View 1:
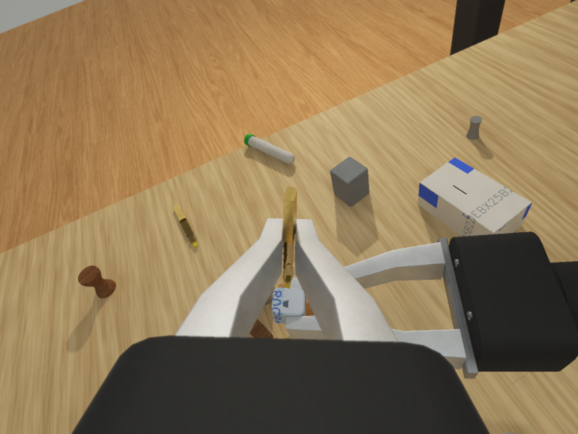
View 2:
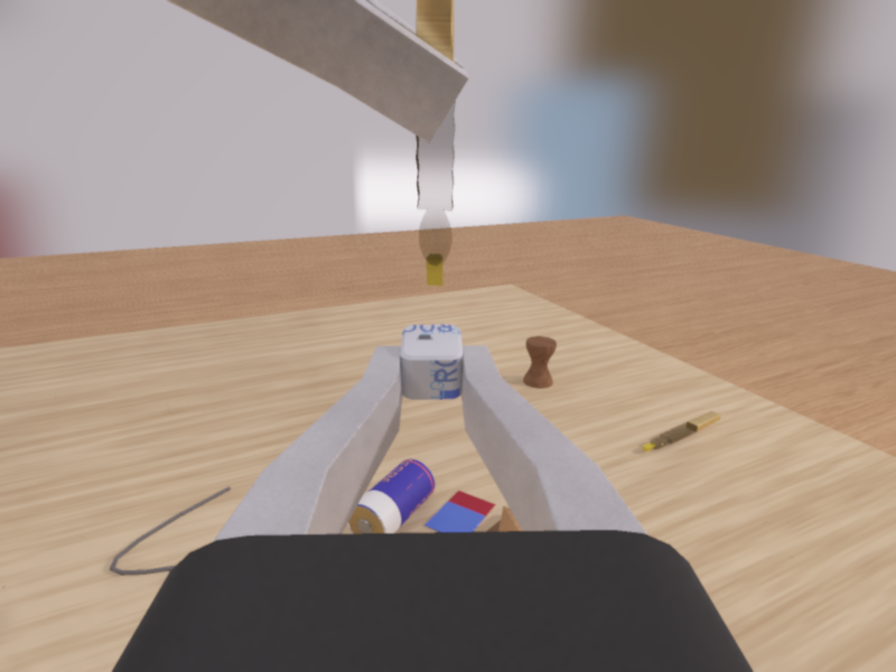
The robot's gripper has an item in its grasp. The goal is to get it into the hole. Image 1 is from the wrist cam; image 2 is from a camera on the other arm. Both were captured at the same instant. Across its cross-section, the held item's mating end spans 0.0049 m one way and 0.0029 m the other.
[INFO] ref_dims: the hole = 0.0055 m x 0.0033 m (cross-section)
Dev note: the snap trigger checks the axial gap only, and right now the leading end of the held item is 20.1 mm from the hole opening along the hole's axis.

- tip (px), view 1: (288,285)
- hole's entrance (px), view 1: (285,303)
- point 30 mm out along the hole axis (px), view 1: (282,283)
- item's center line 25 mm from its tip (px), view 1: (288,265)
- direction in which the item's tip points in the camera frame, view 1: [-0.01, 0.60, 0.80]
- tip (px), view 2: (435,283)
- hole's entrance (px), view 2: (424,336)
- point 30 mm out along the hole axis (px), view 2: (423,249)
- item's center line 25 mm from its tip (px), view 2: (435,204)
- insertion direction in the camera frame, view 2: [-0.01, 0.87, 0.50]
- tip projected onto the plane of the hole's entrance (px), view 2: (435,340)
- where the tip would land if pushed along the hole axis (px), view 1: (289,298)
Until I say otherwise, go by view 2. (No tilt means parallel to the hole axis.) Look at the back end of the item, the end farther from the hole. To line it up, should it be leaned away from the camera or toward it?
Away
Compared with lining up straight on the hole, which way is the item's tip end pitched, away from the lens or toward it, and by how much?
Away from the lens, 4°
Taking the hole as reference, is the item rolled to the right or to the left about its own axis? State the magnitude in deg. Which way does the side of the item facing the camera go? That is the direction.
Hard to tell from this view: somewhere between 30 degrees left and 2 degrees right. A closer look or another angle would help.
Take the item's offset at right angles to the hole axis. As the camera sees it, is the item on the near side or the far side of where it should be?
the near side
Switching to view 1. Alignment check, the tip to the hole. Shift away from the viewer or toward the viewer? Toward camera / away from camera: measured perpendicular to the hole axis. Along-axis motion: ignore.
toward
